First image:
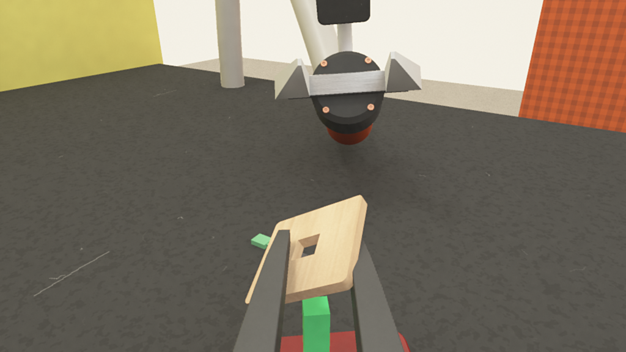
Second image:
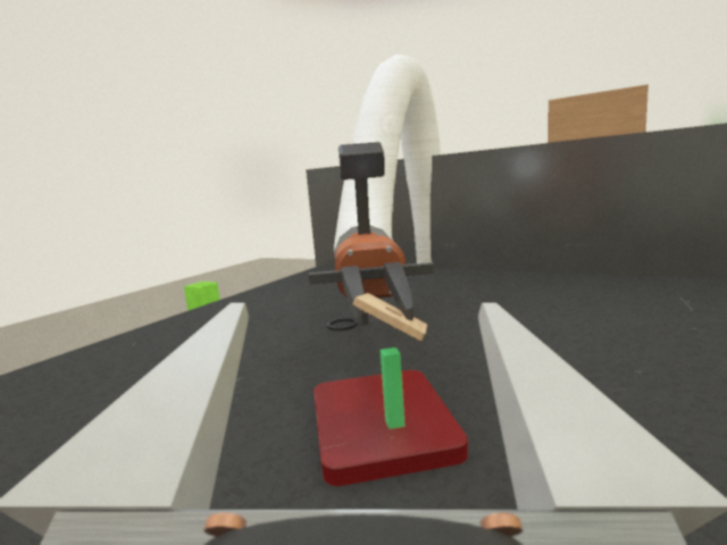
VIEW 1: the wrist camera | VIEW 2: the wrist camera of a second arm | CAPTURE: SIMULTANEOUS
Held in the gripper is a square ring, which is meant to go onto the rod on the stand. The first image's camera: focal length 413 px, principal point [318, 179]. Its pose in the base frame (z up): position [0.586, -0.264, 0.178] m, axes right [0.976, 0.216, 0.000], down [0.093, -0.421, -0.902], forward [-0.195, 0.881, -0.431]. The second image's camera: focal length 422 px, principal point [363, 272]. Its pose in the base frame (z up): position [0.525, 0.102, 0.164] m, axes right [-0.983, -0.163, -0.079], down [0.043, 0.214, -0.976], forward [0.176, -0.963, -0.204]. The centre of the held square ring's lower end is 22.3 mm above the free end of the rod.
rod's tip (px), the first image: [315, 305]
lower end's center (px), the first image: [312, 254]
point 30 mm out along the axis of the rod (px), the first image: [315, 242]
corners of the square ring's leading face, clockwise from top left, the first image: [282, 229], [368, 202], [353, 289], [251, 311]
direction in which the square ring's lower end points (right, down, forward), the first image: [0.52, 0.73, 0.44]
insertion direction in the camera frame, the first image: [0.00, 0.90, 0.43]
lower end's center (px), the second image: [390, 318]
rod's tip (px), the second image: [390, 351]
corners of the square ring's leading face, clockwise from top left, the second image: [352, 304], [364, 299], [423, 330], [421, 341]
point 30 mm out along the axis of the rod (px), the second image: [386, 304]
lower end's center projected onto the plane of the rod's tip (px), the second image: [392, 353]
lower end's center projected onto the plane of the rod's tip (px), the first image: [312, 300]

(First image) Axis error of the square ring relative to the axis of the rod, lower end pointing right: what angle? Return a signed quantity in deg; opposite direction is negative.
31

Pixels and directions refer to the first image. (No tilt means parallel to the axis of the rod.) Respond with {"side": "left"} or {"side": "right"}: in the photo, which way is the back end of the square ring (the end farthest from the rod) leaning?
{"side": "left"}

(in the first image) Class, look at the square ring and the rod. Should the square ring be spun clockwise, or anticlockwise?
anticlockwise

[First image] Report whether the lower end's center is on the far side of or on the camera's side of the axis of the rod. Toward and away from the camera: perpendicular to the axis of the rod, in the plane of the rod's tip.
far side

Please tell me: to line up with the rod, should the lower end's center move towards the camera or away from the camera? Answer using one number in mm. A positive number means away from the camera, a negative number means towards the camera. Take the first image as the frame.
-3.2

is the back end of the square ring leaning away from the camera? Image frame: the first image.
no

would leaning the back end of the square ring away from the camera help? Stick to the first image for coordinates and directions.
yes

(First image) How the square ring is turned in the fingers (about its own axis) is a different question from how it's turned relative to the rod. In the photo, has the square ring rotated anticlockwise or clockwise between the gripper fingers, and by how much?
It has rotated 14° clockwise between the fingers.

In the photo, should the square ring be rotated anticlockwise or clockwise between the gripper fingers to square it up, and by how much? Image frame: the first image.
It should be rotated 14° anticlockwise between the fingers.

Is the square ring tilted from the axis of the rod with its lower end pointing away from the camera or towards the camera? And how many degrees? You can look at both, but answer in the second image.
8 degrees towards

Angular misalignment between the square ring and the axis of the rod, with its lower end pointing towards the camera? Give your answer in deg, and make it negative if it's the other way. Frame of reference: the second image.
8
